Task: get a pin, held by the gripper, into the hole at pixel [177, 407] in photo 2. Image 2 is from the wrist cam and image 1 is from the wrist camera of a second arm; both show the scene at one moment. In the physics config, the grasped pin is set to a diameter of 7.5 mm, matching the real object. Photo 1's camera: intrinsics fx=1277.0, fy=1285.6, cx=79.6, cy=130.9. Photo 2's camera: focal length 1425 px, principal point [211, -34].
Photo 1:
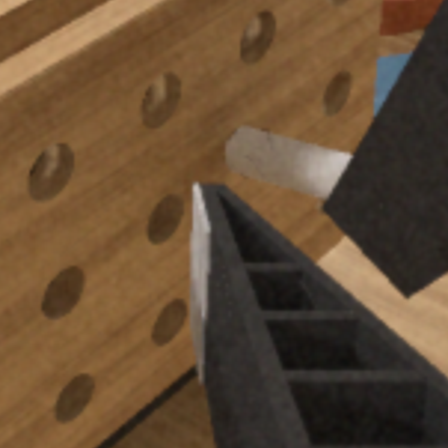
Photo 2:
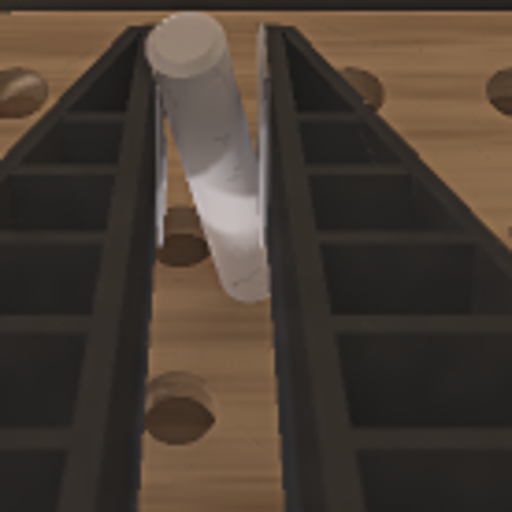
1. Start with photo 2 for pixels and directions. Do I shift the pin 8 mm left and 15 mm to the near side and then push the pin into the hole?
No. Tilt the pin's back end 9° right and 5° to the far side, pivoting on its leading end. Then make that move, and slide it straight in.
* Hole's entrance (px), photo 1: [257, 37]
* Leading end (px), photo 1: [233, 147]
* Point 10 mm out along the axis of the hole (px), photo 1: [309, 59]
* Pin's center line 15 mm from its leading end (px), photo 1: [319, 171]
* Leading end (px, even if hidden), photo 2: [252, 276]
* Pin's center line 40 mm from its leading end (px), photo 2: [197, 85]
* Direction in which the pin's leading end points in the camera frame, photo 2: [0.15, 0.62, 0.77]
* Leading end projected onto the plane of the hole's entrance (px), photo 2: [252, 286]
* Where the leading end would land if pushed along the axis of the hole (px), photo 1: [222, 142]

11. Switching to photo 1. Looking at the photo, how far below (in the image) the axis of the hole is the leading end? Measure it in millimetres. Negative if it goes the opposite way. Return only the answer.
17

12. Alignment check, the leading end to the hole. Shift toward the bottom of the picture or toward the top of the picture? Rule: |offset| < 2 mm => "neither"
Up
